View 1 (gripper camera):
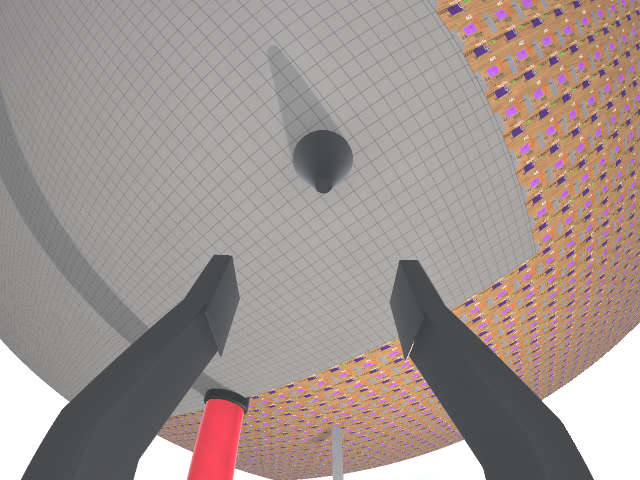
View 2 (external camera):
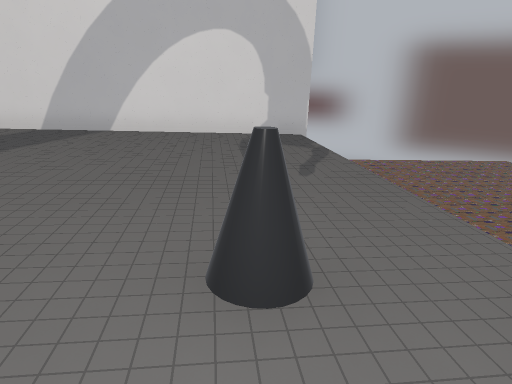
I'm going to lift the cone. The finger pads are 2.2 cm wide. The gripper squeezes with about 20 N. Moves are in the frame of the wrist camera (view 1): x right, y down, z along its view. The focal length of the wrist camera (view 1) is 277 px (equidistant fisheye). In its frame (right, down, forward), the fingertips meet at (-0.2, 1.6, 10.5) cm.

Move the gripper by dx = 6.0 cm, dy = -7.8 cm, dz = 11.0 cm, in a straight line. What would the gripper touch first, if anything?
The cone

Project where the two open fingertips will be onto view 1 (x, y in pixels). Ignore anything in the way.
(354, 161) and (426, 166)

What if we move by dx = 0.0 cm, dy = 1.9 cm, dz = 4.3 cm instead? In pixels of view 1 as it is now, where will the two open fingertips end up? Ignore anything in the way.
(260, 300) and (372, 303)

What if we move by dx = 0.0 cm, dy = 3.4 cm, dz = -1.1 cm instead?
(233, 368) and (396, 372)

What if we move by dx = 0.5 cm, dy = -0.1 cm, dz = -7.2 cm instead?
(130, 335) and (530, 338)

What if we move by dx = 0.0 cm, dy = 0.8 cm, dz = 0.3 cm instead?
(239, 296) and (391, 300)
